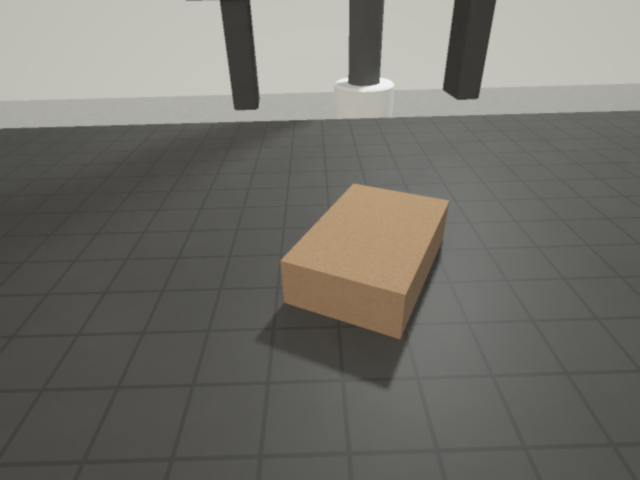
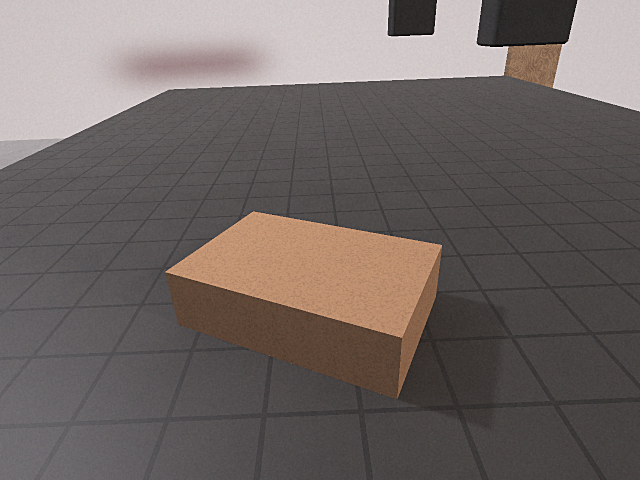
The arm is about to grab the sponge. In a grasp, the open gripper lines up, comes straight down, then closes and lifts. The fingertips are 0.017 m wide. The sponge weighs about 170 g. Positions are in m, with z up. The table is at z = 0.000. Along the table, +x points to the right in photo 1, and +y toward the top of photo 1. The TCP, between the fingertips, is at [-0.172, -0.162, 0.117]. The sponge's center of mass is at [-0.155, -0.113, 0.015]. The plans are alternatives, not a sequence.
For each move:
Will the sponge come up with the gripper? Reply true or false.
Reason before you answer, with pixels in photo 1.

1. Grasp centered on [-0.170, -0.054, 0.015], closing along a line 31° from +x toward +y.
Open fingertips: [301, 216] and [384, 190]
Their height above the table: 0.015 m
Way in: clear.
The fingers overlap it by 0.014 m from their tips.
They meet a corner or a slope.
That's too steep for friction to hold.
Answer: false

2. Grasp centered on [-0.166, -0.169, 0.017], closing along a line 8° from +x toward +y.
Open fingertips: [289, 313] and [433, 297]
Their height above the table: 0.017 m
Way in: clear.
The fingers overlap it by 0.012 m from their tips.
They meet a corner or a slope.
That's too steep for friction to hold.
Answer: false
